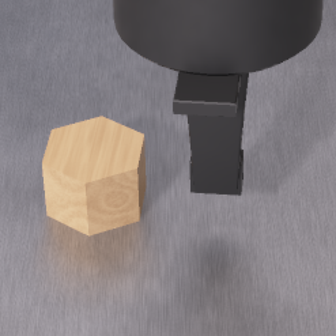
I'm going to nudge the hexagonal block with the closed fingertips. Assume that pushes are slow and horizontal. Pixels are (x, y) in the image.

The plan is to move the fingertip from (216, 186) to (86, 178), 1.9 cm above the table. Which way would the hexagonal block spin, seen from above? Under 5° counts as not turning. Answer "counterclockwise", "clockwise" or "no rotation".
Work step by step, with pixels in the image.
In the image, it goes mostly left.
The center of mass is at (95, 175). Projected to the push's height, it's at (94, 165).
The push's line passes below the center of mass.
Pushing left, below the center of mass, turns it clockwise.
Answer: clockwise
